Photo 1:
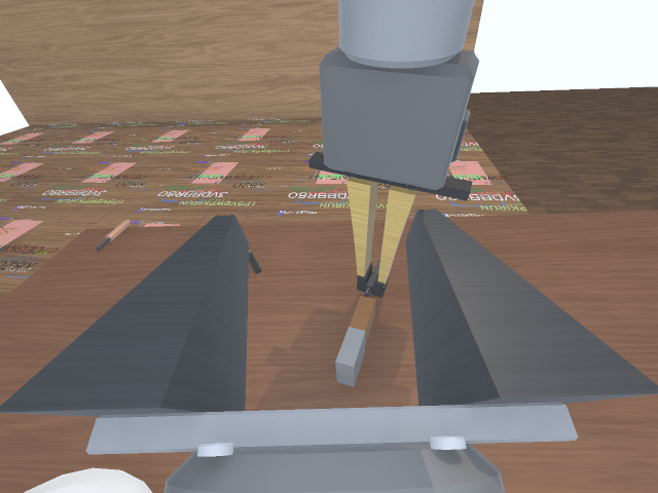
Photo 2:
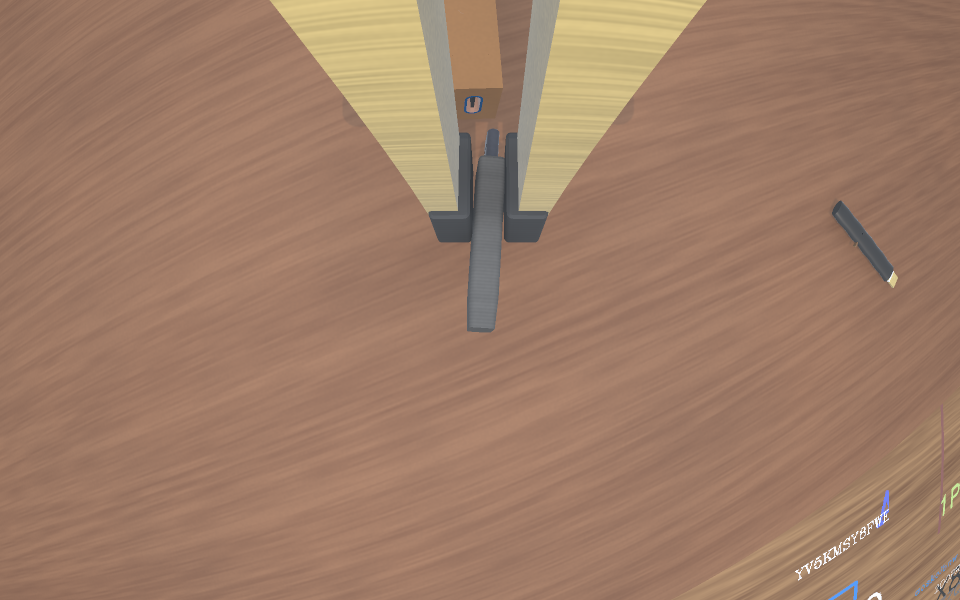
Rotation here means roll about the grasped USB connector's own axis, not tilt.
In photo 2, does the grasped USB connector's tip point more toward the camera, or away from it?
away
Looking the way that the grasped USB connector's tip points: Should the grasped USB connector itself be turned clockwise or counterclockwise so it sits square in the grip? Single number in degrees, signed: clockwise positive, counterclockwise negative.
-5
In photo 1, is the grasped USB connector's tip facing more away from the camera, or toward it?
toward
